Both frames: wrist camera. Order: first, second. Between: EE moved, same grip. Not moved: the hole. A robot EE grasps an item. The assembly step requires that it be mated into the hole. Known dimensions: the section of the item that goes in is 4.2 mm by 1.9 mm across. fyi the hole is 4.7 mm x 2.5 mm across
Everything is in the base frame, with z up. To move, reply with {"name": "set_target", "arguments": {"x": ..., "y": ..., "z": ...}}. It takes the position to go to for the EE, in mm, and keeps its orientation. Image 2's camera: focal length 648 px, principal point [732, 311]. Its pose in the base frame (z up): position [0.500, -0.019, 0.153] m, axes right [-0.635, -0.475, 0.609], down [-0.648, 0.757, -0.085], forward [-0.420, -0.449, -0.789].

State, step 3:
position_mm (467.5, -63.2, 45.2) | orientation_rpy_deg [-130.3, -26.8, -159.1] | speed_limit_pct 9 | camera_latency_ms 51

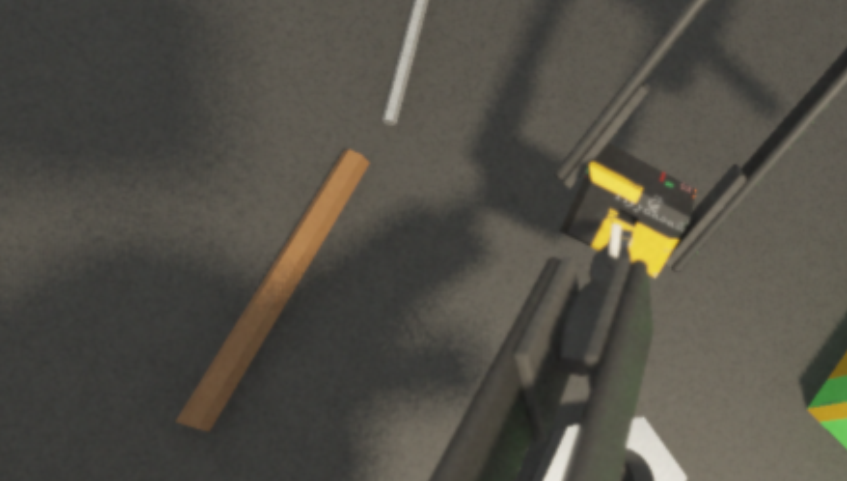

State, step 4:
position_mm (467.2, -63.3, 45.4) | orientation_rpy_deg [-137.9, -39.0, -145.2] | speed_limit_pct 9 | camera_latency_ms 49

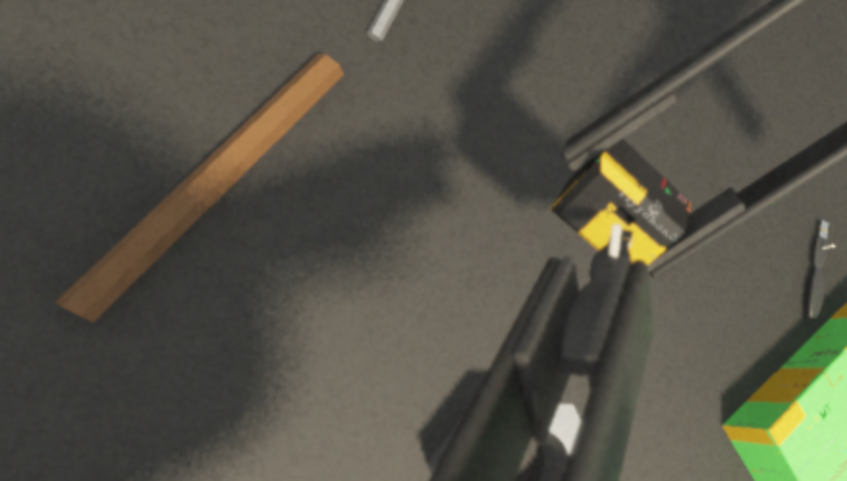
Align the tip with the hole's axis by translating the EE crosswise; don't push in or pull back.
{"name": "set_target", "arguments": {"x": 467.0, "y": -61.7, "z": 43.1}}

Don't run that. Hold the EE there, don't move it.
{"name": "set_target", "arguments": {"x": 467.2, "y": -63.3, "z": 45.4}}

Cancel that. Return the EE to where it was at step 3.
{"name": "set_target", "arguments": {"x": 467.5, "y": -63.2, "z": 45.2}}
